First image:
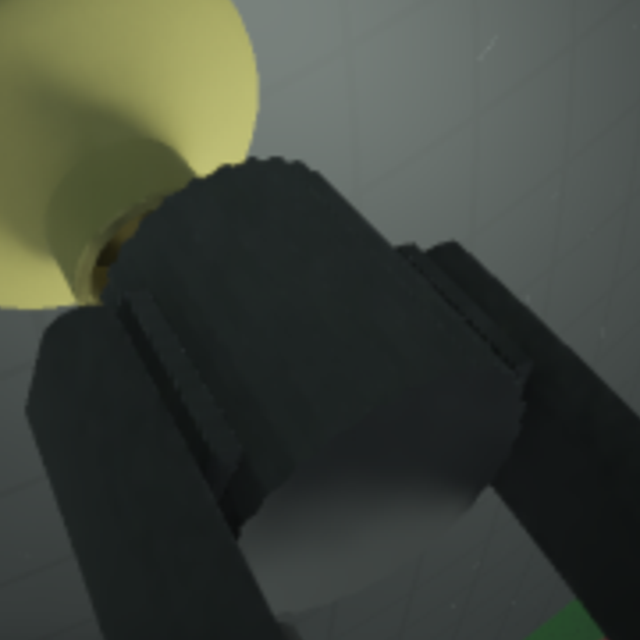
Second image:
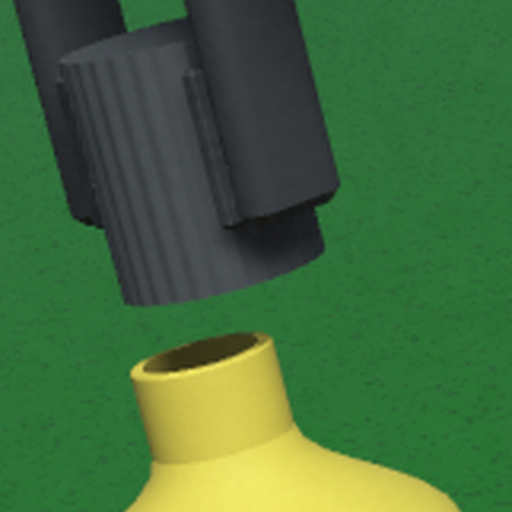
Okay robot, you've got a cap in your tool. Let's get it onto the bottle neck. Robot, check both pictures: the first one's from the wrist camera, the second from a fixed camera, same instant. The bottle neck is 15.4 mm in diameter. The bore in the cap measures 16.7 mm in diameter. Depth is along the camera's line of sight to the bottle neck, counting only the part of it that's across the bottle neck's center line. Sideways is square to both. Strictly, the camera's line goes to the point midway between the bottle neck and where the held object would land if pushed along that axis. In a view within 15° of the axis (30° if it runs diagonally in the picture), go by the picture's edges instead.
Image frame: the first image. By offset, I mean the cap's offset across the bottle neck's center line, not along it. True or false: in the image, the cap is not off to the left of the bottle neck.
True
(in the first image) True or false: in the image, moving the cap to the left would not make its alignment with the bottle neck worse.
True
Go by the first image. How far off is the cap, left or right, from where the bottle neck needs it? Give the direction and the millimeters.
4.2 mm right
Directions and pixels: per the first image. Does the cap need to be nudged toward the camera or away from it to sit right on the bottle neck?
Away from it
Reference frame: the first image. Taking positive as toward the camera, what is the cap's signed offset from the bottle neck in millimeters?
+1.7 mm
